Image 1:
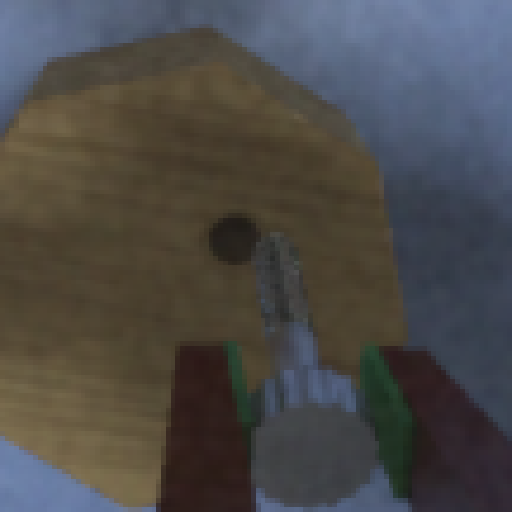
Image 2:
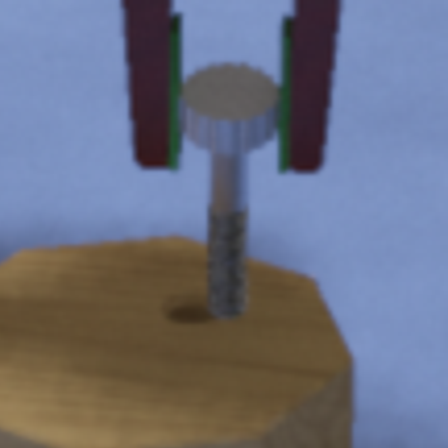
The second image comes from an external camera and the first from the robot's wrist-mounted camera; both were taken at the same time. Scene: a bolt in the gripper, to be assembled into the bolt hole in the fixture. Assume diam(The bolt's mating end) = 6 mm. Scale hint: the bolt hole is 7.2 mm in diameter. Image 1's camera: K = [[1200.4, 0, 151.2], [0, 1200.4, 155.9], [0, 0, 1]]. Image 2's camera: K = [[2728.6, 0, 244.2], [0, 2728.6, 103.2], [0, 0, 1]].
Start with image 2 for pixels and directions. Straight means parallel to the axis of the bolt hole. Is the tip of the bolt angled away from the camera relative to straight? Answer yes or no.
yes
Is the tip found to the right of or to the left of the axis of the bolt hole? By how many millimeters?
right, 5 mm
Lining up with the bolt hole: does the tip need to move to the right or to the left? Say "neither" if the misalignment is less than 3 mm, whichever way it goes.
left
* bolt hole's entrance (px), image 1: [235, 243]
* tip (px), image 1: [274, 252]
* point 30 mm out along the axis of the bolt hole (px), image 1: [251, 333]
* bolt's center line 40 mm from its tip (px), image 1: [310, 453]
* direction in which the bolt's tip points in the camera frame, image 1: [0.00, -0.45, 0.89]
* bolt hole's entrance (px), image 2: [192, 308]
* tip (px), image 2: [226, 308]
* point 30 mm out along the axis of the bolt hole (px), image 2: [191, 129]
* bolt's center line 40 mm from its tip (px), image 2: [229, 94]
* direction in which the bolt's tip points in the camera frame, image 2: [-0.01, 0.80, 0.60]
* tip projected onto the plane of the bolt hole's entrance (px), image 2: [226, 312]
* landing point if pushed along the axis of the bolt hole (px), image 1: [274, 250]
